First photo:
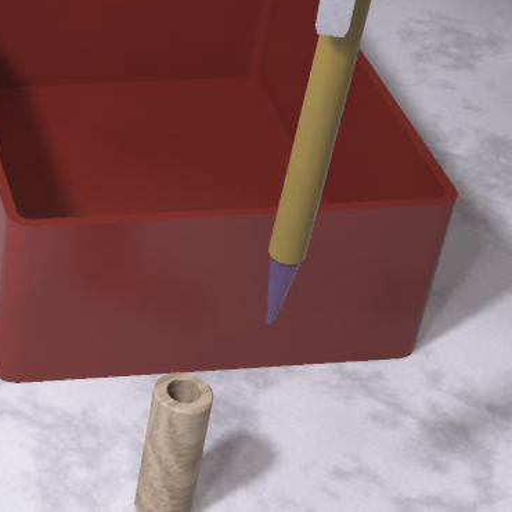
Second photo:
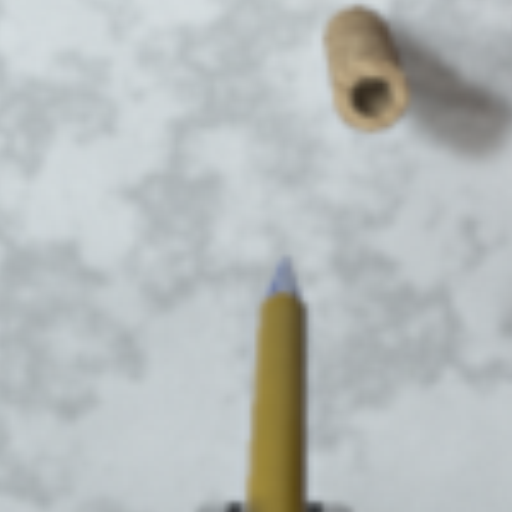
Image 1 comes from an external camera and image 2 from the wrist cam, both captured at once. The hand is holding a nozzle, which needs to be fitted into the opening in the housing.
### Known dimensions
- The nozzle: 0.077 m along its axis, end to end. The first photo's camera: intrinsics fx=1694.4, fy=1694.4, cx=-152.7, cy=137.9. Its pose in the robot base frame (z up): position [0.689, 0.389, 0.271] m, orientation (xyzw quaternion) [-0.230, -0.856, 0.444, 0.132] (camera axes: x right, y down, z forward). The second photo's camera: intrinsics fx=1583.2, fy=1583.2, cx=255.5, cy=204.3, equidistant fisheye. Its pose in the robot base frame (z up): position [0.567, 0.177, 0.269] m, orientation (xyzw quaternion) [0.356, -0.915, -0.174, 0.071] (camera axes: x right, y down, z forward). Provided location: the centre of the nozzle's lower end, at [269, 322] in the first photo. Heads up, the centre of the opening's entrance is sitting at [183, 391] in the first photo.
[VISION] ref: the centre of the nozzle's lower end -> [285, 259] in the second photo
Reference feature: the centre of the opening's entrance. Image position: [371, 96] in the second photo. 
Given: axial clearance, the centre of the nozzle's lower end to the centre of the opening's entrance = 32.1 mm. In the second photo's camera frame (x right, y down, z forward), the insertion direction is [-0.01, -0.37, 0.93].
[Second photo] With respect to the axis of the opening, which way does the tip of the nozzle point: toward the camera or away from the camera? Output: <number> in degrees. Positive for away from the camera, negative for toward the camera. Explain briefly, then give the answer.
If it were straight, the nozzle would be seen about 24° from end-on
It's seen about 25° from end-on
Its rear end leans 25 - 24 = 1° away from the camera, so its tip points toward the camera
Answer: -1
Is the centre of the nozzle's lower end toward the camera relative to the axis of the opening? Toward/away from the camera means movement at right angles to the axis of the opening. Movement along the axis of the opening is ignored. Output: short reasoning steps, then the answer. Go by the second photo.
The second photo: tip at [285, 259], opening at [371, 96]
The first photo: tip at [269, 322], opening at [183, 391]
Let g be the gap along the axis, d the offset away from the second photo's camera, and s the offset to the right in the second photo
s ≈ -15.2 mm
In the second photo it looks 18.3 mm out along the axis: 0.31 g + 0.94 d + 0.1 s = 18.3
In the first photo it looks 14.8 mm out along the axis: 0.74 g + 0.09 d + 0.66 s = 14.8
Solving: g = 32.3 mm, d = 10.4 mm
Answer: no
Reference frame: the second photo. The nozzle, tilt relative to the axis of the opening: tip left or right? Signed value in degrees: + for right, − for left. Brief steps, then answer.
Tip at [285, 259]
50 mm back along its center line: [277, 459]
If it were straight, that would be at [296, 451]
The difference has a component of 19.1 px left
At about 9.54 px/mm, that's 19.1 / 9.54 = 2.0 mm
Its rear end leans asin(2.0 / 50) = 2° that way, so its tip points right
Answer: +2
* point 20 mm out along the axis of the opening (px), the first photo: [198, 312]
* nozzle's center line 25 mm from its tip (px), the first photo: [296, 213]
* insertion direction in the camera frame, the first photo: [-0.02, 0.82, 0.57]
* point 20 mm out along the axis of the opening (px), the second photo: [382, 141]
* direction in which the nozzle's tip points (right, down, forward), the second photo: [0.03, -0.39, 0.92]
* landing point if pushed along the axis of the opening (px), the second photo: [280, 174]
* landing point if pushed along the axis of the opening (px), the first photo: [241, 453]
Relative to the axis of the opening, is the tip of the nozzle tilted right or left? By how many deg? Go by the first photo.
1 degree left
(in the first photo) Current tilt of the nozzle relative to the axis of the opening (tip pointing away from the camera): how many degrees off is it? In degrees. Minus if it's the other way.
+2
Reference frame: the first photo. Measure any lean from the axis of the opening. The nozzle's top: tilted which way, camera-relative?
Toward the camera.
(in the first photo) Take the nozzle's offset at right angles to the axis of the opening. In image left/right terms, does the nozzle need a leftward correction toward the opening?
Yes
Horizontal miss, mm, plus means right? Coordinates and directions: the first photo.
12.6 mm
